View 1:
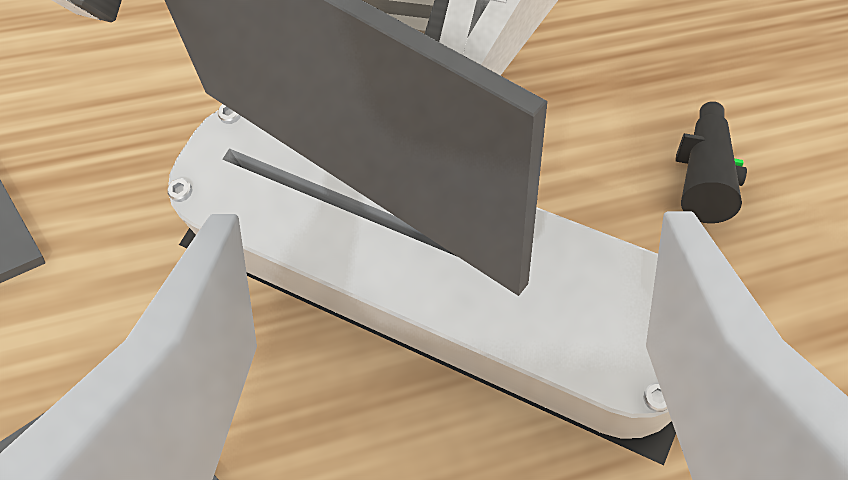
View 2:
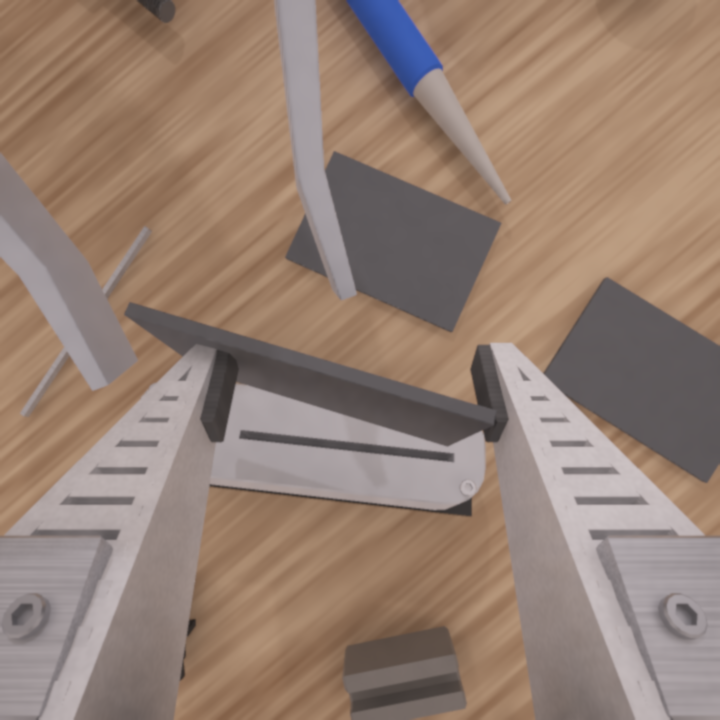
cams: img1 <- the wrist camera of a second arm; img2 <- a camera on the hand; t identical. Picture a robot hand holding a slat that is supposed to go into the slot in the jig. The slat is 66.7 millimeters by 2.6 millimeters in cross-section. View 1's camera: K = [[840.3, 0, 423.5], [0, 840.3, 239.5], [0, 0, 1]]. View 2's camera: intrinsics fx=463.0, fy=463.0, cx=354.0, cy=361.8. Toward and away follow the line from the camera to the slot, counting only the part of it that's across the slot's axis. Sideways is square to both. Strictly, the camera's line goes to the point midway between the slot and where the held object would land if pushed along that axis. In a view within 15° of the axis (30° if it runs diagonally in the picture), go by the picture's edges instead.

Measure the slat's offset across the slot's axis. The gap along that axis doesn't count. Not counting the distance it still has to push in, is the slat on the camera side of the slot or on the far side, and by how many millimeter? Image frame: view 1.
On the camera side, 8 mm.
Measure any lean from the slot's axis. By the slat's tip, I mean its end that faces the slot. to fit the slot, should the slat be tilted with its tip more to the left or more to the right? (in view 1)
right
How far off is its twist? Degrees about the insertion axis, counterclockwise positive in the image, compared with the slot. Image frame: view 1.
-11
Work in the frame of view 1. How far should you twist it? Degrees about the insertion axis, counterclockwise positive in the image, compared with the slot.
+11
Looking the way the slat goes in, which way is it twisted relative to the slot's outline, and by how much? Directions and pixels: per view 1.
Clockwise, 11°
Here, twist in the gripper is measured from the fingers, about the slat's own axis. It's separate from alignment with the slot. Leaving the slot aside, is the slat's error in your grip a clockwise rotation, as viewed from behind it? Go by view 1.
Yes
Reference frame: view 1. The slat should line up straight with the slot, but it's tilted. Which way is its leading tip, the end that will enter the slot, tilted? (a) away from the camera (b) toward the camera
b
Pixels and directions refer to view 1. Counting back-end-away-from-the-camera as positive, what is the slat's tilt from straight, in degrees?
4 degrees
